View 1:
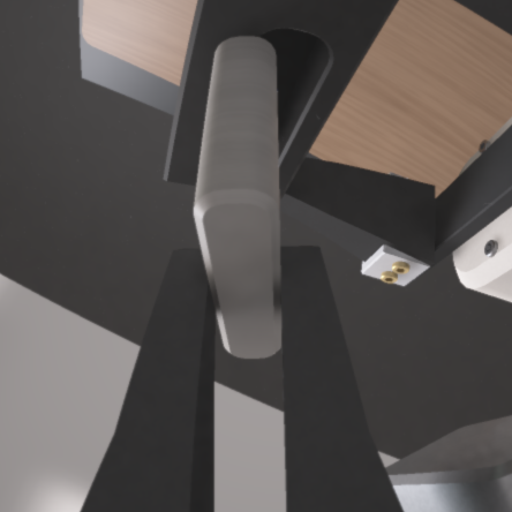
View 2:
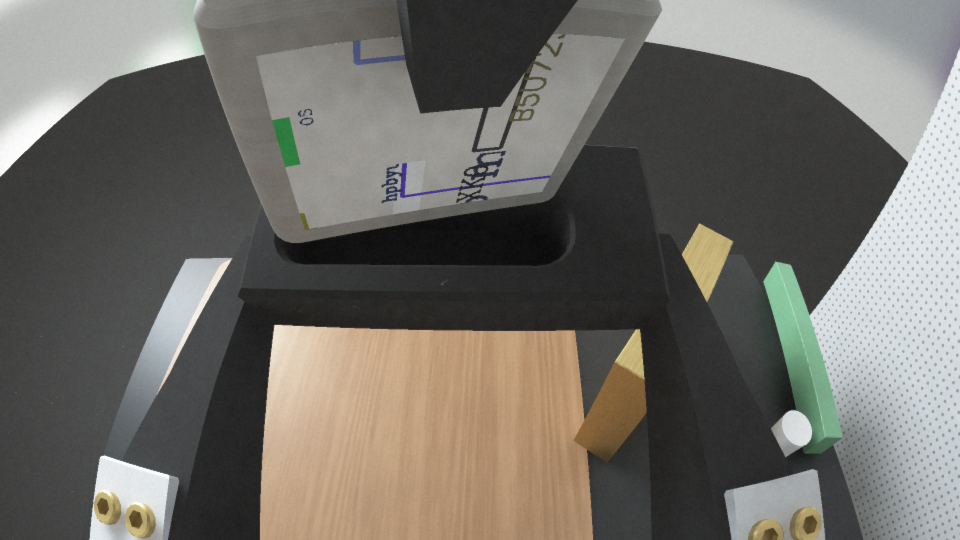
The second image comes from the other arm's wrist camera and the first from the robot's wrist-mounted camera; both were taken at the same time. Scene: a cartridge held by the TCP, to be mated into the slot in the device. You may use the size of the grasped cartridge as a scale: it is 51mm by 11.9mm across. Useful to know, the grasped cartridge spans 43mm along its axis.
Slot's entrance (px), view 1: (264, 120)
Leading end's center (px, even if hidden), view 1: (250, 132)
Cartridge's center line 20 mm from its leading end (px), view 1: (248, 198)
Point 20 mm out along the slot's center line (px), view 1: (258, 192)
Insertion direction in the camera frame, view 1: [0.03, -0.93, 0.37]
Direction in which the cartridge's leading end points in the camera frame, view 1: [-0.03, -0.85, 0.53]
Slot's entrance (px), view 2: (418, 223)
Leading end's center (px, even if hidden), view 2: (419, 194)
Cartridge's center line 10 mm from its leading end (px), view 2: (423, 159)
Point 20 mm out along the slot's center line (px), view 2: (401, 152)
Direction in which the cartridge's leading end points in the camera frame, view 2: [-0.19, 0.40, 0.90]
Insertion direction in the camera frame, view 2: [0.00, 0.42, 0.91]
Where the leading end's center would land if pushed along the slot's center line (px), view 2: (422, 210)
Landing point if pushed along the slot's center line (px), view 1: (252, 116)

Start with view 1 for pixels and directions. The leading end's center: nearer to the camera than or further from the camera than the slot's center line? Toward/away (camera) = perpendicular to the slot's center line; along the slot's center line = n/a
Nearer

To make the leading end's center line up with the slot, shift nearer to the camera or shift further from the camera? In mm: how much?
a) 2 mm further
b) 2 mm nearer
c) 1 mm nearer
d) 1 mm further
d

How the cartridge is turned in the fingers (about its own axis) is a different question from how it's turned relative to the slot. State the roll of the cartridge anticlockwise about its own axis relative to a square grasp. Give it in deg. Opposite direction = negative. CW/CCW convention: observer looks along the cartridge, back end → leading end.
0

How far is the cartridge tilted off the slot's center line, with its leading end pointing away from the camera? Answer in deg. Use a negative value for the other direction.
11

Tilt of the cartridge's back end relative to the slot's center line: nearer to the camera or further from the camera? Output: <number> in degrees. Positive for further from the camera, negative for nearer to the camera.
-11

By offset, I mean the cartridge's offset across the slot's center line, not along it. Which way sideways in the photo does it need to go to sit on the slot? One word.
right

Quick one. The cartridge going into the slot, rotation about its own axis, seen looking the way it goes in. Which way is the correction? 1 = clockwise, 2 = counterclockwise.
1

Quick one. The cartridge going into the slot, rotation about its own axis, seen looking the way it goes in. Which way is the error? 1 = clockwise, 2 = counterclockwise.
2

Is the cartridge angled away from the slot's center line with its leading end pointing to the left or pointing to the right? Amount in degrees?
Left, 2°

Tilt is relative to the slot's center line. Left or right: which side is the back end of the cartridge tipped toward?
Right

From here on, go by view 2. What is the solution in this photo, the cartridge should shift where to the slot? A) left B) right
A

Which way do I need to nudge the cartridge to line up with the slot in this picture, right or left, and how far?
Left, 1 mm
